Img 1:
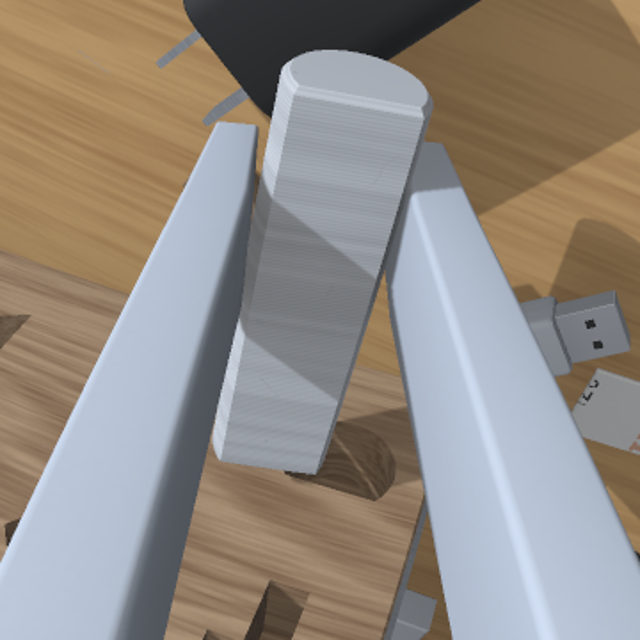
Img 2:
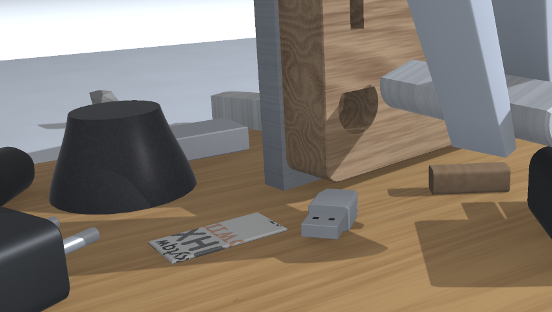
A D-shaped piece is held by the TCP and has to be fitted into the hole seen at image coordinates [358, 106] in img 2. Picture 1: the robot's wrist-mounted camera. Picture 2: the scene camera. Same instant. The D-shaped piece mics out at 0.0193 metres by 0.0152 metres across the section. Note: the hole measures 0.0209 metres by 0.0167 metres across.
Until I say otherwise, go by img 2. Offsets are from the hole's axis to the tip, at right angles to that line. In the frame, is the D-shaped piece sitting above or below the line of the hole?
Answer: Above

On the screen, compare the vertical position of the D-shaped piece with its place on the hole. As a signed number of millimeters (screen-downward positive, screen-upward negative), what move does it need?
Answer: +11.2 mm

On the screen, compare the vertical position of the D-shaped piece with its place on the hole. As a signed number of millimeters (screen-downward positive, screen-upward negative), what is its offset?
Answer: -11.2 mm

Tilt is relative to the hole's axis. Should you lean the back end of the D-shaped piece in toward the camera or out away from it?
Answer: away

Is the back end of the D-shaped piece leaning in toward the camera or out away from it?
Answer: toward

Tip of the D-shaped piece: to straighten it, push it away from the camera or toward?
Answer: Toward

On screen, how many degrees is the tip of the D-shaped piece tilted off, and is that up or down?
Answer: 3°, up

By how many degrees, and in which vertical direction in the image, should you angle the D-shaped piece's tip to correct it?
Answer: 3° down

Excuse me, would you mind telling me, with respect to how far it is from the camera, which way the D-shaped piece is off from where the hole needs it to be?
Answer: Too far from the camera

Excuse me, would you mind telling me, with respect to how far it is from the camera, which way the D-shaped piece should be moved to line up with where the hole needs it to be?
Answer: Nearer the camera

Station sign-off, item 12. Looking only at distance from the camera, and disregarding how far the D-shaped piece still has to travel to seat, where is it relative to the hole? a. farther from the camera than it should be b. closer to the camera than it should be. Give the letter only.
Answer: a

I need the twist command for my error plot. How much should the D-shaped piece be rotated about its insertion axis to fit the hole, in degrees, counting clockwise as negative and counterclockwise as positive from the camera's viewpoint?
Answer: -17°

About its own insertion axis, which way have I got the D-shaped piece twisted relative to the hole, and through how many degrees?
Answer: Counterclockwise, through 17 degrees.
